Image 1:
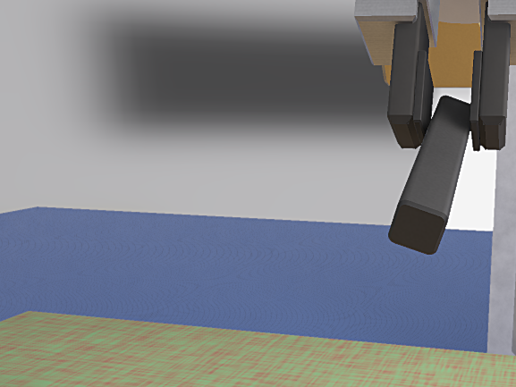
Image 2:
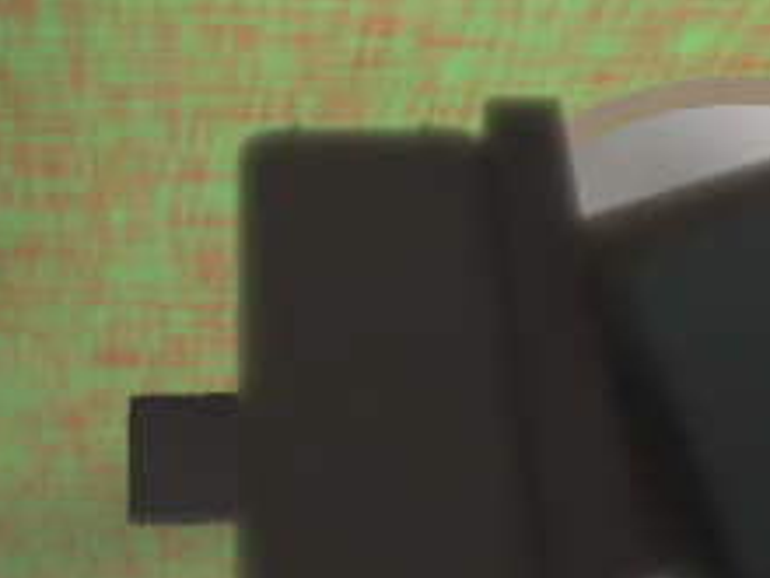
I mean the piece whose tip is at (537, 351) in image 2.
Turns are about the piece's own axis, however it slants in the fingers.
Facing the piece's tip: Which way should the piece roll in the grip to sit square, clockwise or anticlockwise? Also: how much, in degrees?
anticlockwise, 19°
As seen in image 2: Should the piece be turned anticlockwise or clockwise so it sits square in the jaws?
clockwise
